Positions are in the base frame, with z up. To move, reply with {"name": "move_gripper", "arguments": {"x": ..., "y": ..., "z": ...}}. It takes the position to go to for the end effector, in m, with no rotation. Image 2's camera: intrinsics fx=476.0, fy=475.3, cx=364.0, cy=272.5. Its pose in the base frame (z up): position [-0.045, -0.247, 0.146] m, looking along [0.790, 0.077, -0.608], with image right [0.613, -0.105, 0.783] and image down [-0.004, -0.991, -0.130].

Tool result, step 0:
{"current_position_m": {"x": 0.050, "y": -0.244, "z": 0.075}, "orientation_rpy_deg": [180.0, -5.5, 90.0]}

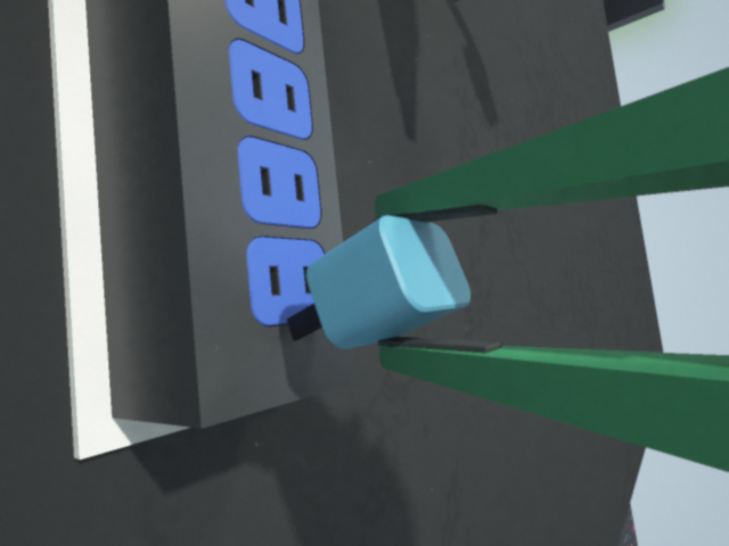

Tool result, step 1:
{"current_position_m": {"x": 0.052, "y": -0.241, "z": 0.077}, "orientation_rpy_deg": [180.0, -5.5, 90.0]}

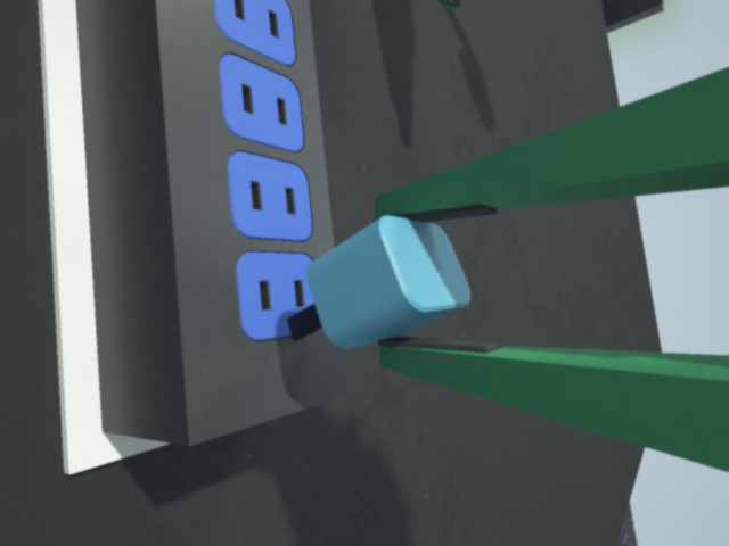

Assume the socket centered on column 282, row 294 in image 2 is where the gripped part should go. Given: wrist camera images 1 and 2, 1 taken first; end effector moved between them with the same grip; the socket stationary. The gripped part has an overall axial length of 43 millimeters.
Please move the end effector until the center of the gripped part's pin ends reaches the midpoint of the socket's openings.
{"name": "move_gripper", "arguments": {"x": 0.048, "y": -0.231, "z": 0.072}}

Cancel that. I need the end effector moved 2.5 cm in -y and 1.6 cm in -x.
{"name": "move_gripper", "arguments": {"x": 0.036, "y": -0.266, "z": 0.077}}

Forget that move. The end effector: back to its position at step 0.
{"name": "move_gripper", "arguments": {"x": 0.050, "y": -0.244, "z": 0.075}}
